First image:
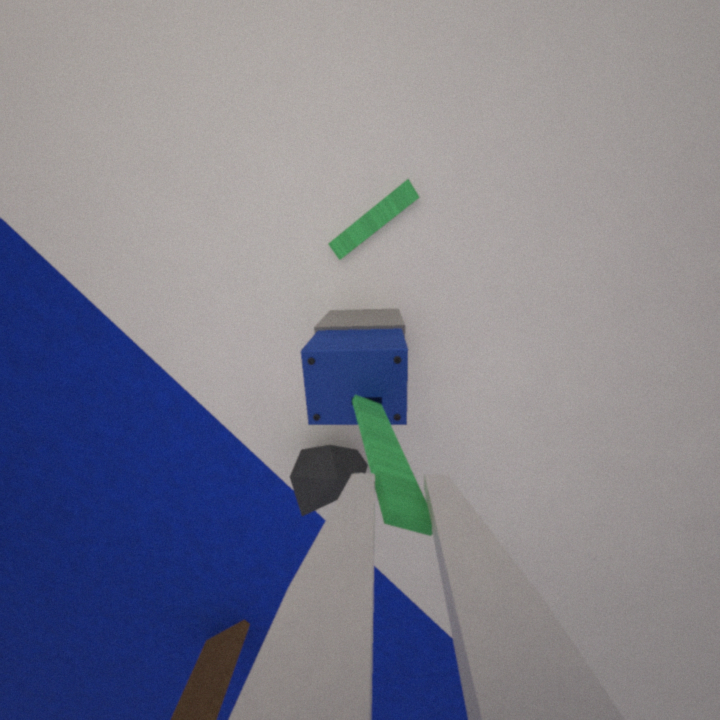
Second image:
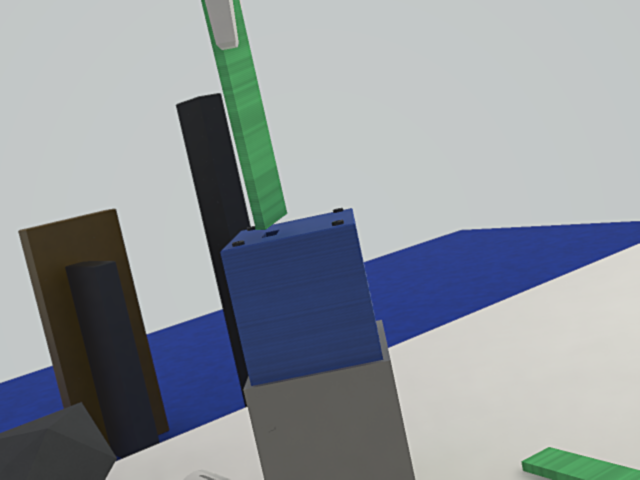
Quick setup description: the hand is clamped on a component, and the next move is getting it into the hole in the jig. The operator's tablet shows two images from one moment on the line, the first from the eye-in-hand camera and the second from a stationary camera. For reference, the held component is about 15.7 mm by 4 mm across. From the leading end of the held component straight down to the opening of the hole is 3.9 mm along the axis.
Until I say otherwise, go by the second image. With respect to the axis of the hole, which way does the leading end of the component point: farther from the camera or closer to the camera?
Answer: farther
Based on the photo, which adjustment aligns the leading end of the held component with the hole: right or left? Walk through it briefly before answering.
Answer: Leading end at (272, 222), hole at (270, 233)
Gap along the axis ≈ 3.9 mm
Pushed straight in, it lands at (274, 232)
Its miss has a component of 3.9 px right
Scale that way ≈ 2.89 px/mm
Offset = 3.9 / 2.89 = 1.3 mm
Final answer: left
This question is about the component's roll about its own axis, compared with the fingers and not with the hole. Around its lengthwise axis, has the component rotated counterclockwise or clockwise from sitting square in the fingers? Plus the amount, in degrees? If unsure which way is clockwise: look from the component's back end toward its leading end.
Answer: clockwise, 28°
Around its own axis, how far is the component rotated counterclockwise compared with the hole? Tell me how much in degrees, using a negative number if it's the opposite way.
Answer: -28
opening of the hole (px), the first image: (366, 401)
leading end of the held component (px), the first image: (366, 402)
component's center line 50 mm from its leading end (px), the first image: (388, 463)
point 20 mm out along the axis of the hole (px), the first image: (365, 420)
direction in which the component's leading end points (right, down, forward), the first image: [-0.14, -0.30, 0.94]
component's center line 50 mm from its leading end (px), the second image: (238, 79)
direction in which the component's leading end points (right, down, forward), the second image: [0.20, 0.93, 0.32]
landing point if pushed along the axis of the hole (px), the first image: (367, 399)
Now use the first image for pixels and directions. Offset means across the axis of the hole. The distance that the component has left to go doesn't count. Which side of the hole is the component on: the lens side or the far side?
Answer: the lens side
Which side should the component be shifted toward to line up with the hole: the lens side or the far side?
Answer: the far side
